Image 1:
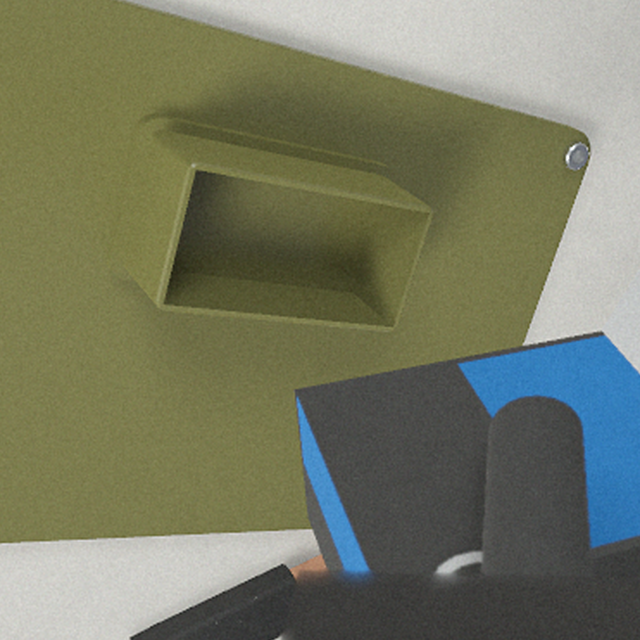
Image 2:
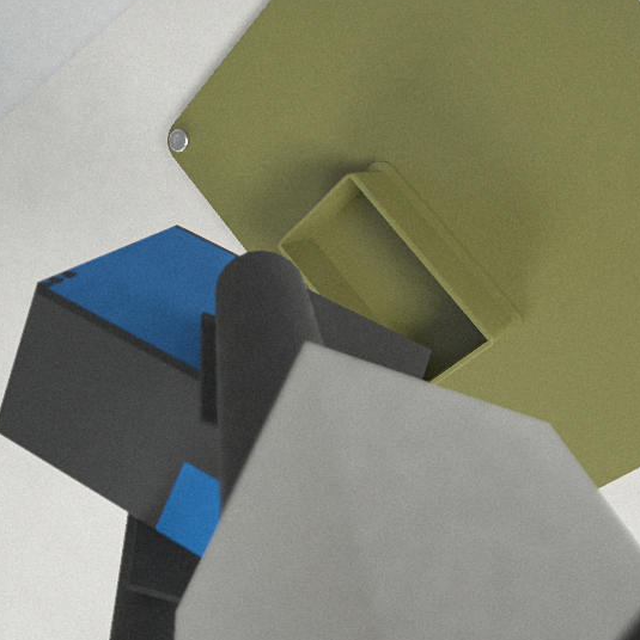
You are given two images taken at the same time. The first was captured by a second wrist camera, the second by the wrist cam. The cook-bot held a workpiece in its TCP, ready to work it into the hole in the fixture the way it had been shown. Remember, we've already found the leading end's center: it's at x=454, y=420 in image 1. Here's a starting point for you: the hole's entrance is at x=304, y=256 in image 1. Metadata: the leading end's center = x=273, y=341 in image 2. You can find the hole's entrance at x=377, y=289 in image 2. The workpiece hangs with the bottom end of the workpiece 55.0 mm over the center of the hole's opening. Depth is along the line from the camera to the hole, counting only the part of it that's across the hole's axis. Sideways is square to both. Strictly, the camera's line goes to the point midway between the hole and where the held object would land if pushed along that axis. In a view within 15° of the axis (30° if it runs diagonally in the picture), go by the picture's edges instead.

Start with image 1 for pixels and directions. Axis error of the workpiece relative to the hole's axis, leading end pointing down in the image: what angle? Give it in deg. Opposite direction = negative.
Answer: -11
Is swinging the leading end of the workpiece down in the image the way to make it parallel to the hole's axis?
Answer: Yes
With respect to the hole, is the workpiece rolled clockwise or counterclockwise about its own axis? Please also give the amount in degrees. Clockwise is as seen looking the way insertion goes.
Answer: Counterclockwise, 22 degrees
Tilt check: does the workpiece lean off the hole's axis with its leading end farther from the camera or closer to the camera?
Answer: Farther
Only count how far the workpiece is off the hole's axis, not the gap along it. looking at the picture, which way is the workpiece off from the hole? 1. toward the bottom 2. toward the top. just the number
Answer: 1
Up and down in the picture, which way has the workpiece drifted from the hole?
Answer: Down
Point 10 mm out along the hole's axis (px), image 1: x=329, y=277
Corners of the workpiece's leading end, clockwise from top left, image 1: x=299, y=390, x=593, y=333, x=585, y=445, x=312, y=508
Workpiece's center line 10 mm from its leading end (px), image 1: x=478, y=461
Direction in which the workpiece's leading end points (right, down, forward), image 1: [-0.38, -0.53, 0.76]
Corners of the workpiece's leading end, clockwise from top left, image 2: x=181, y=230, x=424, y=350, x=366, y=453, x=143, y=332
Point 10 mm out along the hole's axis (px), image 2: x=359, y=297
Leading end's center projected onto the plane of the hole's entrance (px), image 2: x=393, y=286
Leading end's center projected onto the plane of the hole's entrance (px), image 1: x=290, y=272
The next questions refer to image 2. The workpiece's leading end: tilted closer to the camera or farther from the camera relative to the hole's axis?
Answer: Farther
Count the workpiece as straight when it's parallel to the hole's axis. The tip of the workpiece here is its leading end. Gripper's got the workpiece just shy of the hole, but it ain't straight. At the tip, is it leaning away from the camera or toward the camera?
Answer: Away
